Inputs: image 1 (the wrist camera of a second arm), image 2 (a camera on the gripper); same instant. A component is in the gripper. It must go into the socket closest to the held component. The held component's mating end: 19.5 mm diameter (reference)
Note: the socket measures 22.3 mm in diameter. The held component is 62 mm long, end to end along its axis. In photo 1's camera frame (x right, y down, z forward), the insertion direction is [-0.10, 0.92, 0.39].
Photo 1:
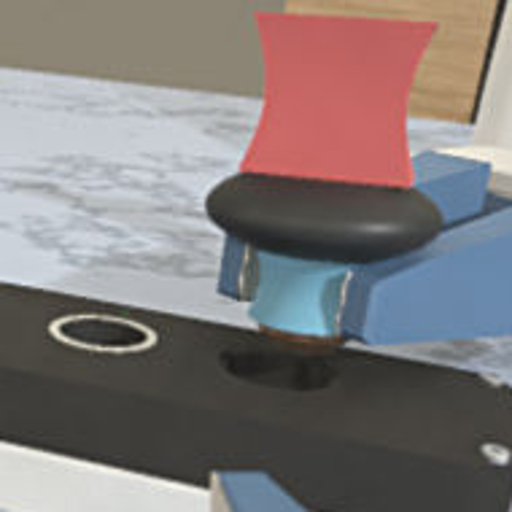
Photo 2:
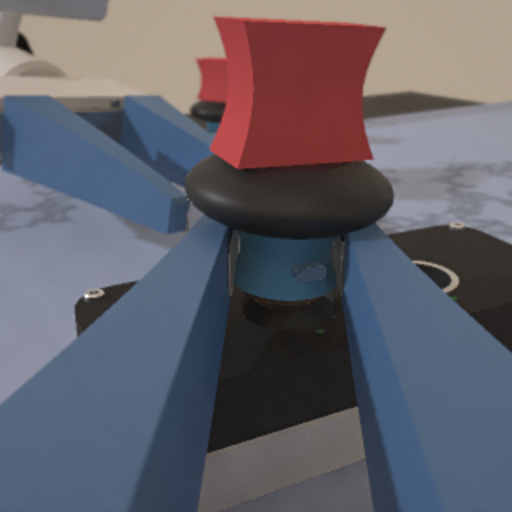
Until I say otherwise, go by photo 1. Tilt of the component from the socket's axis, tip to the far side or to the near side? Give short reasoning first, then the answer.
If it were straight, the component would be seen about 72° from end-on
It's seen about 74° from end-on
Its top leans 74 - 72 = 2° to the far side, so its tip points to the near side
Answer: near side
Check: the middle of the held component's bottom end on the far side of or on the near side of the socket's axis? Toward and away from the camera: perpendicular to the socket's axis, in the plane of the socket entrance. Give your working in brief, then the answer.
Photo 1: tip at [304, 346], socket at [278, 367]
Photo 2: tip at [282, 300], socket at [289, 305]
Let g be the gap along the axis, d the offset away from photo 1's camera, and s the offset to the right in photo 1
s ≈ 4.3 mm
In photo 1 it looks 5.0 mm out along the axis: 0.95 g + 0.32 d = 5.0
In photo 2 it looks 1.1 mm out along the axis: 0.9 g - 0.38 d - 0.24 s = 1.1
Solving: g = 4.0 mm, d = 3.8 mm
Answer: far side
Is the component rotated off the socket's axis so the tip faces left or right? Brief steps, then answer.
Tip at [304, 346]
50 mm back along its center line: [338, 87]
If it were straight, that would be at [351, 89]
The difference has a component of 13.0 px left
At about 5.53 px/mm, that's 13.0 / 5.53 = 2.4 mm
Its top leans asin(2.4 / 50) = 3° that way, so its tip points right
Answer: right
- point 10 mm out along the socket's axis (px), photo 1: [286, 319]
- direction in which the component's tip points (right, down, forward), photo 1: [-0.06, 0.94, 0.35]
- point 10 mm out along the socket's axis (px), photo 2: [289, 266]
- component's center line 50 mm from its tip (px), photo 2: [296, 81]
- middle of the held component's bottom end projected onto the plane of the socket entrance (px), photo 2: [282, 315]
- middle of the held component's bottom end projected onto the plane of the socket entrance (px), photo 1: [300, 365]
